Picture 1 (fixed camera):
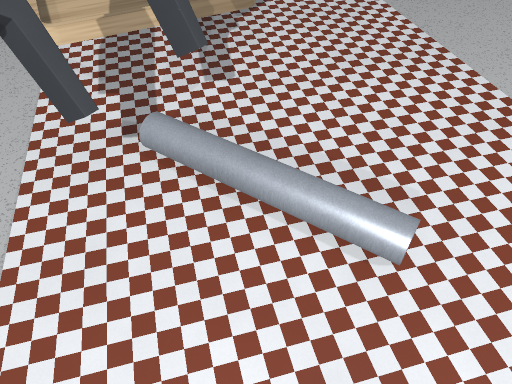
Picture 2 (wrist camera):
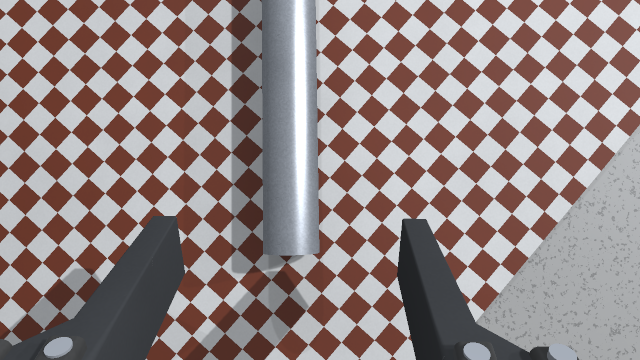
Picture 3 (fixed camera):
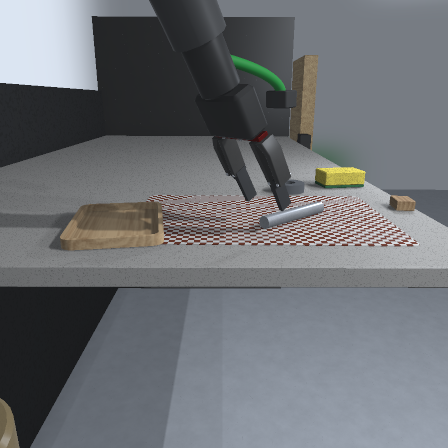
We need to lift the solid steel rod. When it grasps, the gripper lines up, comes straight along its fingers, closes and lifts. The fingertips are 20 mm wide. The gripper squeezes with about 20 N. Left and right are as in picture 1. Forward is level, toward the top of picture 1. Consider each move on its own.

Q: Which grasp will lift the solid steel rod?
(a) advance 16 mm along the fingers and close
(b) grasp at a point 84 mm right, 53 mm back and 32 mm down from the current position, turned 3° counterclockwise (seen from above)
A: (b)

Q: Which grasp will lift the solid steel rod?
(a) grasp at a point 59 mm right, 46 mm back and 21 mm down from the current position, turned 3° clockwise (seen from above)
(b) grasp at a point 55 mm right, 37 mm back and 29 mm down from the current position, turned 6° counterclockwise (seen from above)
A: (b)
